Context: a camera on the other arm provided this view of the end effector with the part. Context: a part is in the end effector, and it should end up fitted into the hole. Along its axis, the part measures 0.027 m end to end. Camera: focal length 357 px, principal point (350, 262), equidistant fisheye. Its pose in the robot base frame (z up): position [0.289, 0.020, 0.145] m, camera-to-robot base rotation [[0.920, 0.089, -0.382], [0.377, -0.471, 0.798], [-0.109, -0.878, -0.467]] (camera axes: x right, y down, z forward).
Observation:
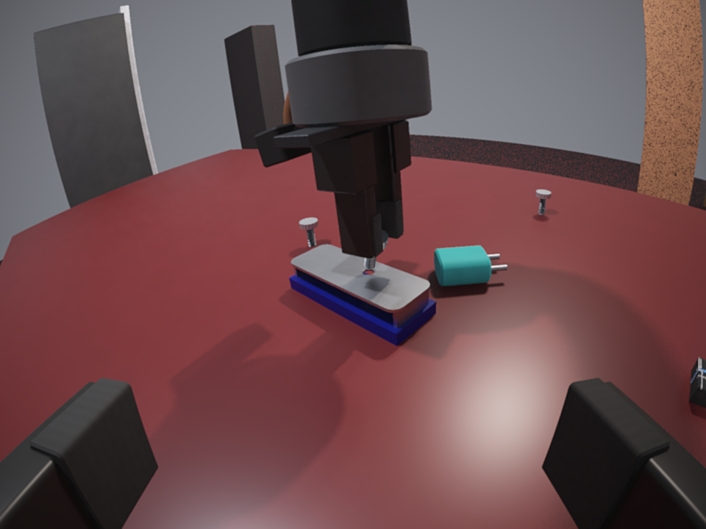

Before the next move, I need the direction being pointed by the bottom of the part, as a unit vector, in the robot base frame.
[-0.27, 0.16, -0.95]
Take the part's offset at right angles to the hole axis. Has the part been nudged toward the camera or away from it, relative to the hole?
Toward it
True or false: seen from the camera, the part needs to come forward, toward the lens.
False
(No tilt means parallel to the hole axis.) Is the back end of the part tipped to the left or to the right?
right
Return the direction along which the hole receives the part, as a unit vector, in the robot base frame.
[0.00, 0.00, -1.00]
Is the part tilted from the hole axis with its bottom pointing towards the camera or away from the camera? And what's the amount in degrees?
14° away
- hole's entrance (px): (368, 271)
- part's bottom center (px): (369, 266)
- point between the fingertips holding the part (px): (374, 242)
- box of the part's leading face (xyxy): [364, 262, 374, 269]
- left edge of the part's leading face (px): (363, 265)
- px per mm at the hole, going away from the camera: 0.7
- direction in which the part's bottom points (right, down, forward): [-0.08, 0.74, 0.67]
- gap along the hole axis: 6.1 mm
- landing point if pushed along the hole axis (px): (370, 273)
